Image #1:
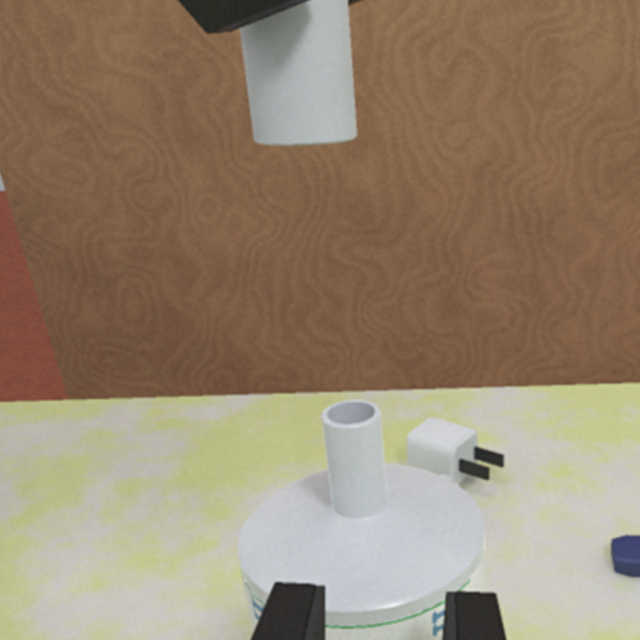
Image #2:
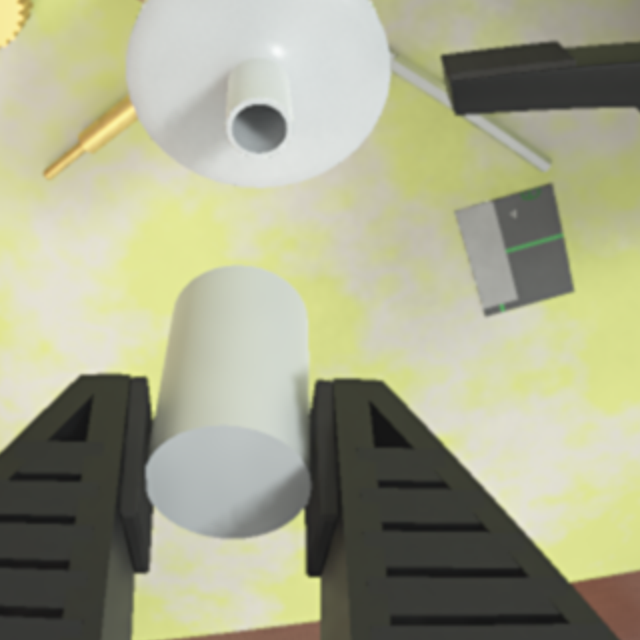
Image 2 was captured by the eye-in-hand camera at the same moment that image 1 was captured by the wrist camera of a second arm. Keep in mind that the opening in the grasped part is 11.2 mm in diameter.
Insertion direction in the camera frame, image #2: [0.03, -0.73, 0.68]
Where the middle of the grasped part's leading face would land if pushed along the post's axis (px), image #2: (243, 151)
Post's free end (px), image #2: (259, 128)
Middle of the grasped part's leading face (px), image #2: (239, 320)
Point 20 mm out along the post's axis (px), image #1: (340, 303)
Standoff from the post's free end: 44.7 mm
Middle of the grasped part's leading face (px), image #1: (306, 139)
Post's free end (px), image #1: (351, 412)
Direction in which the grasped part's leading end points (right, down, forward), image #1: [0.02, 0.88, 0.47]
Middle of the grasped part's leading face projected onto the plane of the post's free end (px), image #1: (335, 404)

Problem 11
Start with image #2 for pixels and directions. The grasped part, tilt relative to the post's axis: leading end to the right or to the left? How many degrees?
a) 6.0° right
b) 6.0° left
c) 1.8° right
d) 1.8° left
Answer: c

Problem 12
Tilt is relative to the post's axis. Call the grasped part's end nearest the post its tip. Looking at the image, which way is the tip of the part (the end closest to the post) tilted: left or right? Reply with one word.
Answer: right
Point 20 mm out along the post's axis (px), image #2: (260, 188)
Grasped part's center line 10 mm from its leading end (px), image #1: (298, 65)

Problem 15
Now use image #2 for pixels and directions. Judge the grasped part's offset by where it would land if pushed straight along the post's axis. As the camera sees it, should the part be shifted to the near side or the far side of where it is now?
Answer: the near side

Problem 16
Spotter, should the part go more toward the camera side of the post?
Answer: Yes
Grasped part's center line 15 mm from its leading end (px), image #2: (233, 409)

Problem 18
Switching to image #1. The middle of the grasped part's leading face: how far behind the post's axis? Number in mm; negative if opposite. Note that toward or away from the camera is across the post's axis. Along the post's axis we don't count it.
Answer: +3.8

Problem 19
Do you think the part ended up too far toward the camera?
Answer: No
